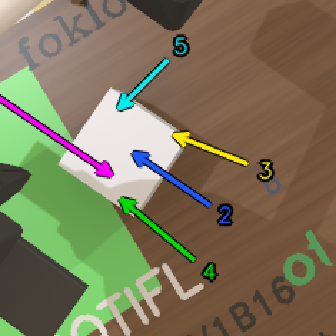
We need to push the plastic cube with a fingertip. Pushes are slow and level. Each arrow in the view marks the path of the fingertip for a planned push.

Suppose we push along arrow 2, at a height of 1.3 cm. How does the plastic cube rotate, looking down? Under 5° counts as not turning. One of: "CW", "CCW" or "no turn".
no turn

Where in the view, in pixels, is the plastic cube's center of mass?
(127, 150)

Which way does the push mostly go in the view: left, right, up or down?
left

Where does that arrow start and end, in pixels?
From (208, 204) to (134, 153)
